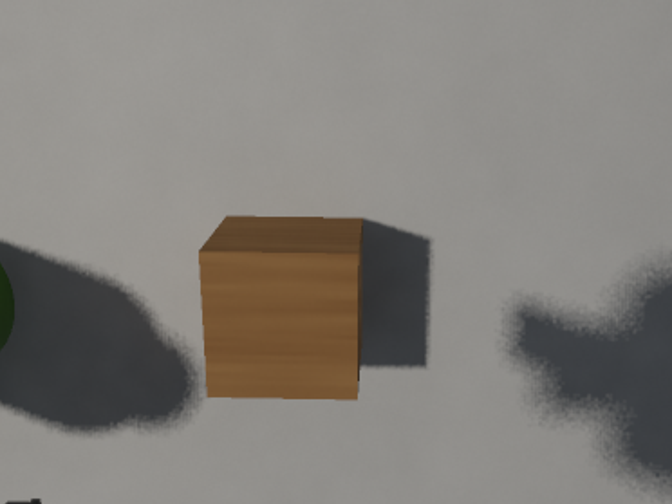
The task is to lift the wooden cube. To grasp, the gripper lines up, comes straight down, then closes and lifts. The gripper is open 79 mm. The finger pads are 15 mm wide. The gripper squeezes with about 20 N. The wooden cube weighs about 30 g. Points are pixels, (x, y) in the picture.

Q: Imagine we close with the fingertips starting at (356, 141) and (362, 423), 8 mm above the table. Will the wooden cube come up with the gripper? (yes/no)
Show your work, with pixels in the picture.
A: Way in: clear.
The fingers overlap it by 29 mm from their tips.
Width at the pads: 36 mm
Once gripped, the pads press on it head-on.
Weight: about 30 g
Center of mass: (288, 303), 17 mm horizontally from the middle of where it's gripped
The pads can hold that.
Answer: yes
